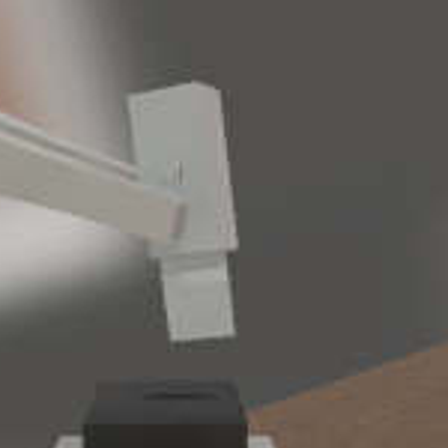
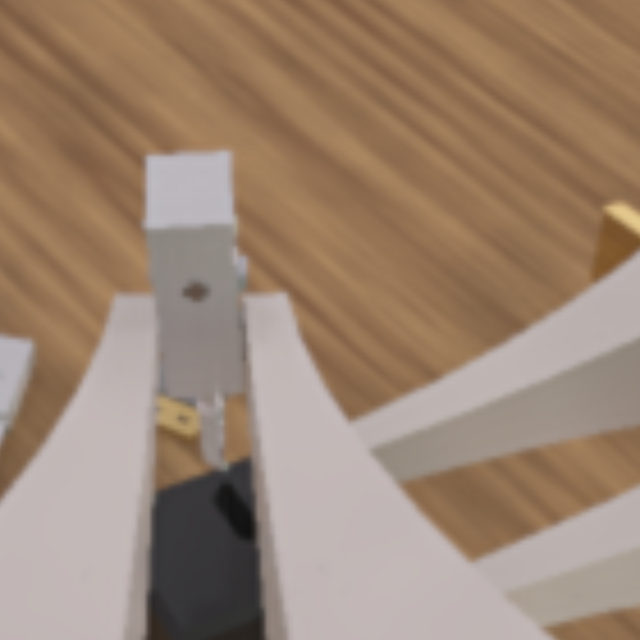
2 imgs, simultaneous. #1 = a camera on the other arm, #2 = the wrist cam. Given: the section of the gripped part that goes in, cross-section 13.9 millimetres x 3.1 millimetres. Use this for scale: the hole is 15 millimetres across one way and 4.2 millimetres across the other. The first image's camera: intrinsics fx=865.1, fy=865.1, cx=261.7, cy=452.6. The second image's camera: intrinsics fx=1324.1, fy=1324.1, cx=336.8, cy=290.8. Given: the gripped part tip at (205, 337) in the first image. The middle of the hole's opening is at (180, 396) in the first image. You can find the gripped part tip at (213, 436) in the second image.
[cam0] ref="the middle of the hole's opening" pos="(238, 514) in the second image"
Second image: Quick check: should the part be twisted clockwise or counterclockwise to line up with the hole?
counterclockwise

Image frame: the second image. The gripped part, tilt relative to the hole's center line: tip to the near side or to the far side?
Far side

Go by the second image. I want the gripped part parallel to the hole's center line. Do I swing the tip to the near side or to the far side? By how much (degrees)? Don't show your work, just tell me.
Near side, 9 degrees

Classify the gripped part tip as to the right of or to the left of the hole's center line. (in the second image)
Left

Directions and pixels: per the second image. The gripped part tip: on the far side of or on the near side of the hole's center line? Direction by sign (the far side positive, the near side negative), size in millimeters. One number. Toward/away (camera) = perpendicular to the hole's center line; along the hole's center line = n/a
4

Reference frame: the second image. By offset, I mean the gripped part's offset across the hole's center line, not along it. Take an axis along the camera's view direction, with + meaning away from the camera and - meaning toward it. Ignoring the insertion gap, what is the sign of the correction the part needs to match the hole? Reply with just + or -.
-

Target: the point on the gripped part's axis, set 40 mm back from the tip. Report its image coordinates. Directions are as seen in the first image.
(178, 125)

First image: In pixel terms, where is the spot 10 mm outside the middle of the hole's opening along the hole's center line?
(180, 347)

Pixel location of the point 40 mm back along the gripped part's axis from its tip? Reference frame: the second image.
(192, 225)

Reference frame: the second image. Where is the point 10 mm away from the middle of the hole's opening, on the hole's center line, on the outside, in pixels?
(235, 463)

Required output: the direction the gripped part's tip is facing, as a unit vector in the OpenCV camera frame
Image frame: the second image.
[0.00, 0.73, 0.68]

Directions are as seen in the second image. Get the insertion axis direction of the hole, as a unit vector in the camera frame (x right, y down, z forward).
[-0.01, 0.83, 0.56]

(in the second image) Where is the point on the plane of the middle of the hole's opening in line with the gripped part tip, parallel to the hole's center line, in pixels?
(217, 496)

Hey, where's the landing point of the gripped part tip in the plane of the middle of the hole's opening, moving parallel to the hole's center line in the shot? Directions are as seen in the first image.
(204, 395)
